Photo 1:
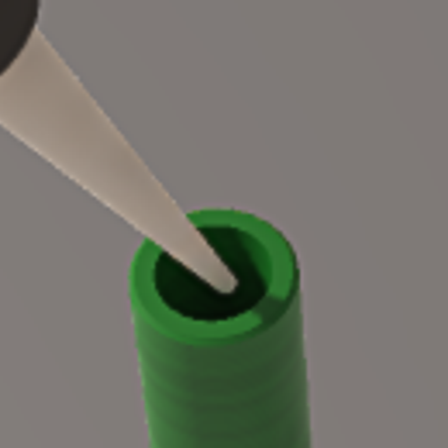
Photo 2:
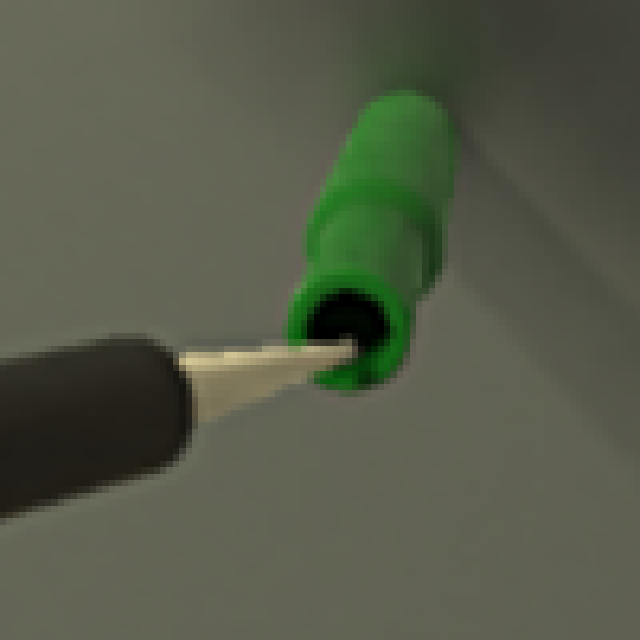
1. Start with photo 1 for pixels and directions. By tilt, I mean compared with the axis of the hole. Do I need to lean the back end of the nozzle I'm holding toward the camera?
No.
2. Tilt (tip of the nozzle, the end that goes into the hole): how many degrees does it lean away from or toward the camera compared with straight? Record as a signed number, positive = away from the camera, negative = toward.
5.6°
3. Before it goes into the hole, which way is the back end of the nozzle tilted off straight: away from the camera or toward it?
The back end is tilted 5.6° toward the camera.
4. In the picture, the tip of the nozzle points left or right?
right
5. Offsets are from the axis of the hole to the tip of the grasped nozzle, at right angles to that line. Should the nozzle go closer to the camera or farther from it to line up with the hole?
Farther
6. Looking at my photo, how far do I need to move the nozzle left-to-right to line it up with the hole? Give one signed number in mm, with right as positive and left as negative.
-0.8 mm
